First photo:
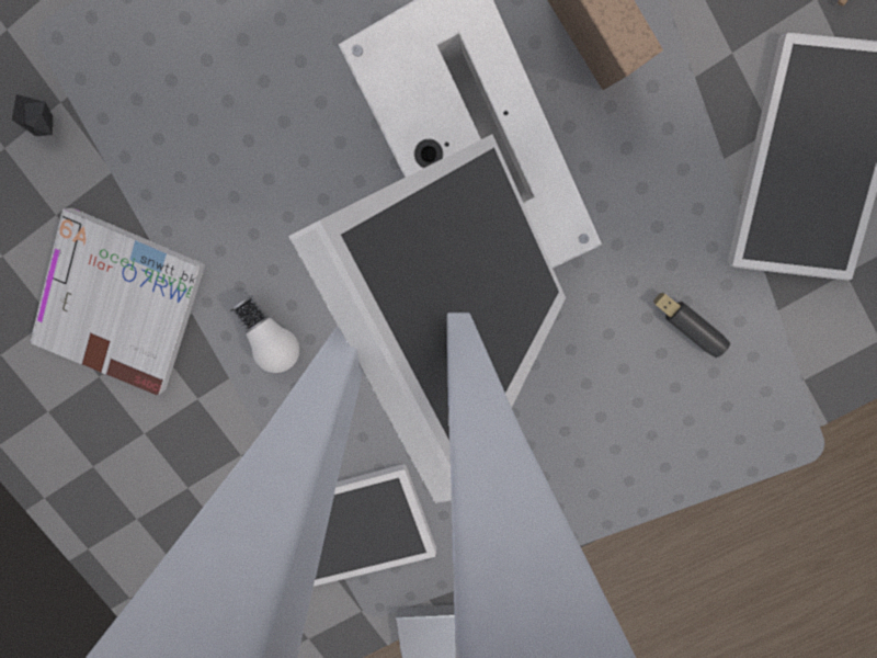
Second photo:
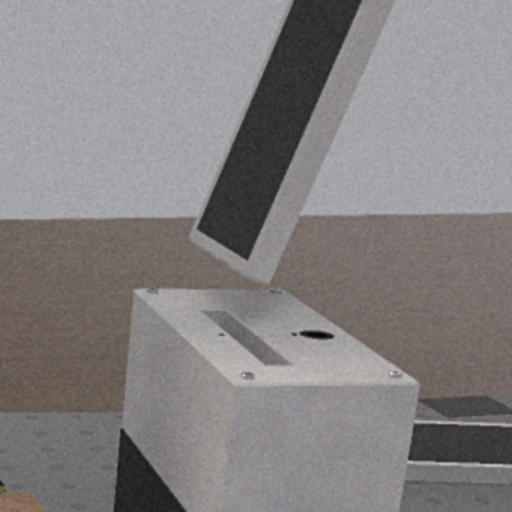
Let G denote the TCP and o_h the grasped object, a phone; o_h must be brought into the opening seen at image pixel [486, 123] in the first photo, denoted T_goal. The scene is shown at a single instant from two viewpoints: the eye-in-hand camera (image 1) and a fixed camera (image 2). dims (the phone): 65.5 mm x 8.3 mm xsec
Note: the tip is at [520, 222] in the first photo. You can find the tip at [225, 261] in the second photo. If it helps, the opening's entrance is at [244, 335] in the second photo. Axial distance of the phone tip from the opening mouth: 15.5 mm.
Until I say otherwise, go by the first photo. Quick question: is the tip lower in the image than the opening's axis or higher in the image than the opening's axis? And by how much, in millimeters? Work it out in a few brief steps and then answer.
Tip at [520, 222], opening at [486, 123]
Gap along the axis ≈ 15.5 mm
Pushed straight in, it lands at [518, 218]
Its miss has a component of 95.3 px down in the image
Scale that way ≈ 2.67 px/mm
Offset = 95.3 / 2.67 = 35.7 mm
Answer: 35.7 mm lower

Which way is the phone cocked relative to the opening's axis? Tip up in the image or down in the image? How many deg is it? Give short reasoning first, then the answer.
Tip at [520, 222]
50 mm back along its center line: [481, 264]
If it were straight, that would be at [530, 238]
The difference has a component of 27.9 px down in the image
At about 3.37 px/mm, that's 27.9 / 3.37 = 8.3 mm
Its top leans asin(8.3 / 50) = 10° that way, so its tip points up in the image
Answer: 10 deg up

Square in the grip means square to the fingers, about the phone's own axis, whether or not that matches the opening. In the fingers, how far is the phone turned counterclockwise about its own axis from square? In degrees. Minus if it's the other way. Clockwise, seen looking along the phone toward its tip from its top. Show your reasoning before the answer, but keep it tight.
Across its tip, its midline runs from [484, 141] to [554, 297]
Square in the fingers, that would run from [525, 133] to [516, 301]
So it's rolled about 28° counterclockwise
Answer: 28

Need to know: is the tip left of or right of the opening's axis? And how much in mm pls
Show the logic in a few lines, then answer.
Tip at [520, 222], opening at [486, 123]
Gap along the axis ≈ 15.5 mm
Pushed straight in, it lands at [518, 218]
Its miss has a component of 34.0 px right
Scale that way ≈ 2.6 px/mm
Offset = 34.0 / 2.6 = 13.1 mm
Answer: 13.1 mm right

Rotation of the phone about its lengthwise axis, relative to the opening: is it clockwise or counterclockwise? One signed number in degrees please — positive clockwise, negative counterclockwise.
1

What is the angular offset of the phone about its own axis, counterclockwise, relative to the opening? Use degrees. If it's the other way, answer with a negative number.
-1
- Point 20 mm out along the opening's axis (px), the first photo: [487, 119]
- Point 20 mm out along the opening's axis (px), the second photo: [251, 274]
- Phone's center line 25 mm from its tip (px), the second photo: [255, 193]
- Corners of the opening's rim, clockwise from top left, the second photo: [199, 308], [225, 308], [295, 365], [266, 365]
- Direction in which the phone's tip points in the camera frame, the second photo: [-0.36, 0.89, 0.27]
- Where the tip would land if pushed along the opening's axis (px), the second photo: [220, 305]
